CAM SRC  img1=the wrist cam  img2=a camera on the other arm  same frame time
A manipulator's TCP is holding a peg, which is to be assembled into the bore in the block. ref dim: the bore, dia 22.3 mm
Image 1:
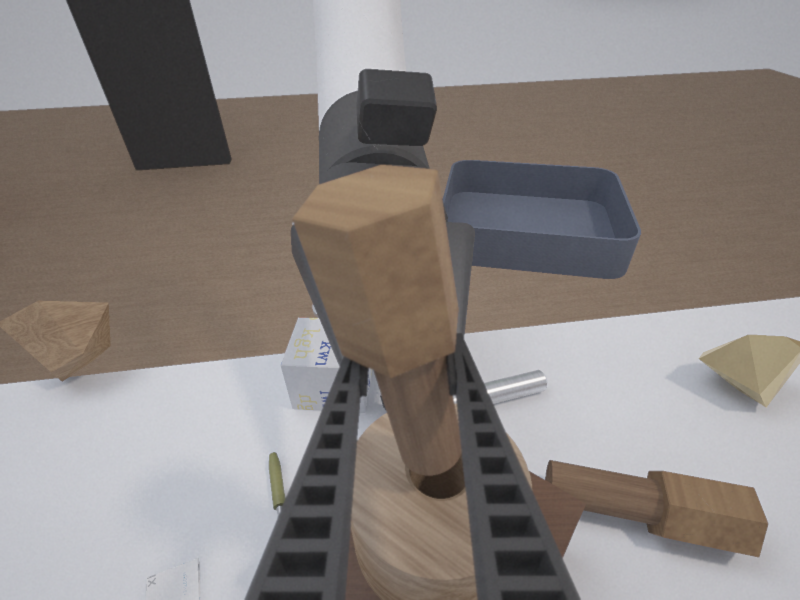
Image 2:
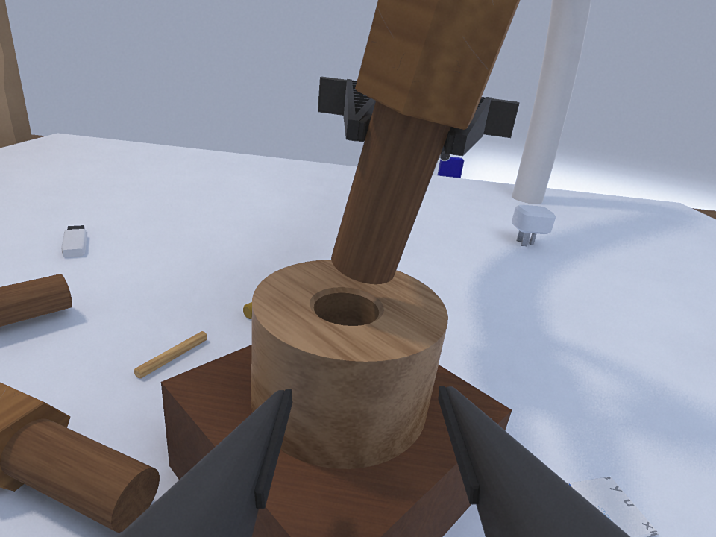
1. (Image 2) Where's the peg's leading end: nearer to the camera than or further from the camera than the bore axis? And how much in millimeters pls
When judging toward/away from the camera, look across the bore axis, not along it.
Further, 0.9 mm

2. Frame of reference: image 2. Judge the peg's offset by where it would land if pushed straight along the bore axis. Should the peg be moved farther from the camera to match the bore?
No

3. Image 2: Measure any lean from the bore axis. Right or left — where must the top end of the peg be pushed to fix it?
It must be pushed to the left.

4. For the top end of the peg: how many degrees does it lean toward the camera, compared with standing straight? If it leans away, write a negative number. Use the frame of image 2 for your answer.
+5.0°
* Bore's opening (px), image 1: (439, 467)
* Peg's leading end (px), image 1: (430, 447)
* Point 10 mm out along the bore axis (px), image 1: (440, 452)
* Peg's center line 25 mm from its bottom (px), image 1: (418, 397)
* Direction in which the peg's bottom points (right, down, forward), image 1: [0.19, 0.80, 0.57]
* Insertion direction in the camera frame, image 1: [0.02, 0.77, 0.64]
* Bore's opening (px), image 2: (347, 305)
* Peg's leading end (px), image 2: (363, 264)
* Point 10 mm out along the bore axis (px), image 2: (349, 279)
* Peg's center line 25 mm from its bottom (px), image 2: (386, 195)
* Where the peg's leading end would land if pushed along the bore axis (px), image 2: (358, 305)
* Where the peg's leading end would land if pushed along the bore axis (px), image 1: (429, 470)

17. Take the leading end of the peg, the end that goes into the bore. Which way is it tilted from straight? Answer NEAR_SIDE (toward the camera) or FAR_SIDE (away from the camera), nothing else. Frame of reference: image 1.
NEAR_SIDE
